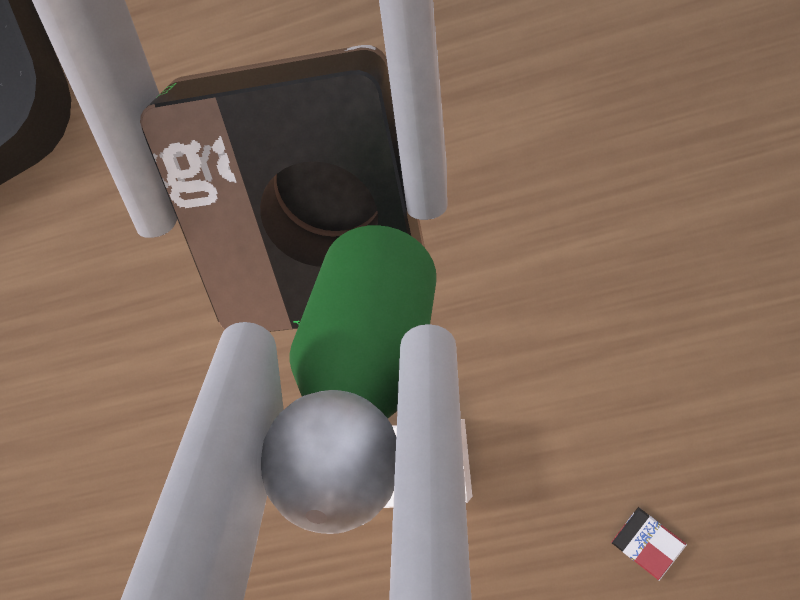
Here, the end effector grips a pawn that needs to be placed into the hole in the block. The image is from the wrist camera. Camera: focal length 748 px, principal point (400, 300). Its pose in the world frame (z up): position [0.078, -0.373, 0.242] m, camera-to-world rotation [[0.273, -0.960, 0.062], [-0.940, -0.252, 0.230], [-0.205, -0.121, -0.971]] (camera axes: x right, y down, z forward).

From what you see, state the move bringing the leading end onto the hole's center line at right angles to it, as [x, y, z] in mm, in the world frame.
[0.2, 13.5, 4.9]
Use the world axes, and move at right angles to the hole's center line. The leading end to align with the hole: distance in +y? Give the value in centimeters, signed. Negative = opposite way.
+1.35
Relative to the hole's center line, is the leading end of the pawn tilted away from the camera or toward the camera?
toward
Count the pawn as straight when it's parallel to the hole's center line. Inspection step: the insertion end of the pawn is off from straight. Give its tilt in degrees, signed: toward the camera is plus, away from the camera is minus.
2°
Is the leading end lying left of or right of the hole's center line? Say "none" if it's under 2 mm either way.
right
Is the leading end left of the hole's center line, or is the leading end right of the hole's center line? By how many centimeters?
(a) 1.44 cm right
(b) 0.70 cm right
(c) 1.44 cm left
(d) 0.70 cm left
a
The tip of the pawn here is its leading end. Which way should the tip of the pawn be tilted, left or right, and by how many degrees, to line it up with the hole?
Left, 2 degrees
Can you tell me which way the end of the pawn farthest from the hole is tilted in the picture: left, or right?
Left
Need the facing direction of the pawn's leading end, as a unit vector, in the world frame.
[0.64, 0.22, -0.74]
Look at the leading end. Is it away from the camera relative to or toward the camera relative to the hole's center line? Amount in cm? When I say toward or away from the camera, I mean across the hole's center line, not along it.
away, 0.08 cm
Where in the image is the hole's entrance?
(319, 216)
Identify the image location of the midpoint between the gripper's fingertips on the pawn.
(340, 381)
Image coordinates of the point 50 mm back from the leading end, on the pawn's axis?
(327, 475)
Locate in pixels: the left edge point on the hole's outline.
(260, 201)
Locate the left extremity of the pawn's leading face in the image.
(327, 258)
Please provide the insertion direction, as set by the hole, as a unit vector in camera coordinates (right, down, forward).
[0.07, -0.57, 0.82]
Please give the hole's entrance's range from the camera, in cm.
15.4 cm
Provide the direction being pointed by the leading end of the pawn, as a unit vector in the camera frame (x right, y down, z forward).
[0.12, -0.58, 0.81]
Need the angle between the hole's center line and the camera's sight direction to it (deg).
30°
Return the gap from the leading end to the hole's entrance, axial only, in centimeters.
1.38 cm
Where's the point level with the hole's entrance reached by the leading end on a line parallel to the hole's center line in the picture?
(386, 237)
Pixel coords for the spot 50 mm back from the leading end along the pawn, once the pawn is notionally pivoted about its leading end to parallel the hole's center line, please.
(345, 471)
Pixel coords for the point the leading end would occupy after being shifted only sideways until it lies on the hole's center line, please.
(307, 251)
